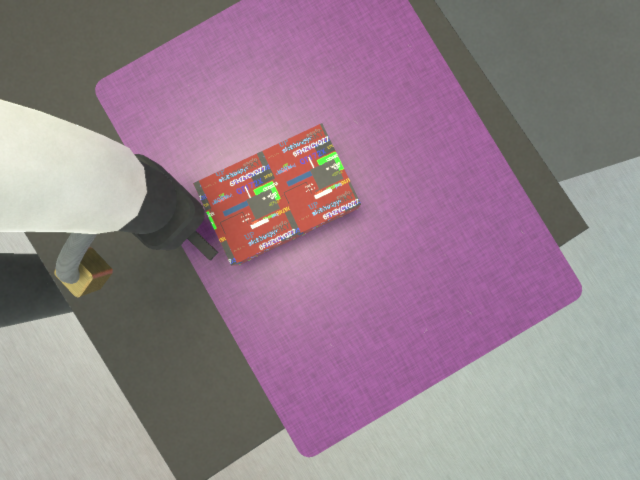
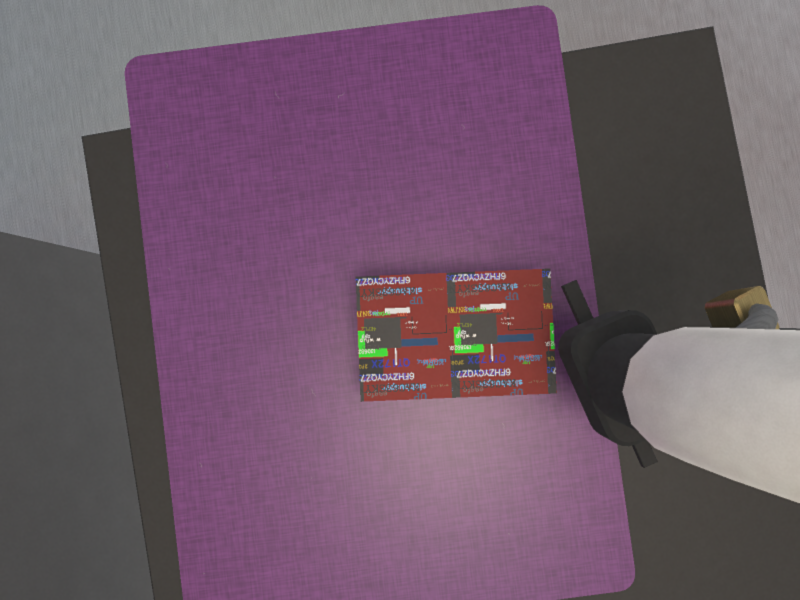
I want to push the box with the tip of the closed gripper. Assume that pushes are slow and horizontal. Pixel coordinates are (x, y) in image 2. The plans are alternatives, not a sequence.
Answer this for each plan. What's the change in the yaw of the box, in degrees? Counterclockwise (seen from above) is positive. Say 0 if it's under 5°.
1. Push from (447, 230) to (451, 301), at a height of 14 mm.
0
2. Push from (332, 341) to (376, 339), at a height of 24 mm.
0
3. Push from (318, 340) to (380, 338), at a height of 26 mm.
0
